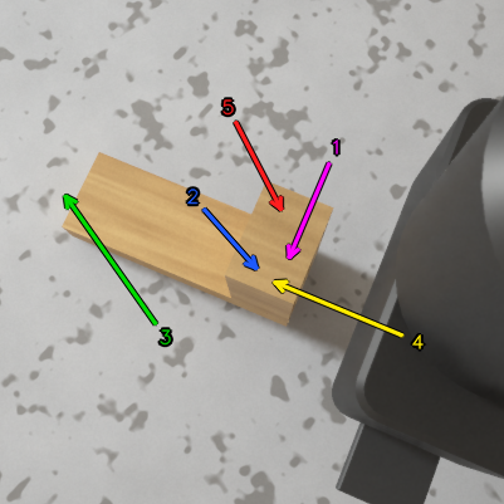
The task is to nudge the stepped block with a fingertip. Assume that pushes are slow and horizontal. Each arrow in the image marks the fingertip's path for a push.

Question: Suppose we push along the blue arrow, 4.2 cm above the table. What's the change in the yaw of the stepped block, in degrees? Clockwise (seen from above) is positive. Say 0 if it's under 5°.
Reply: 0
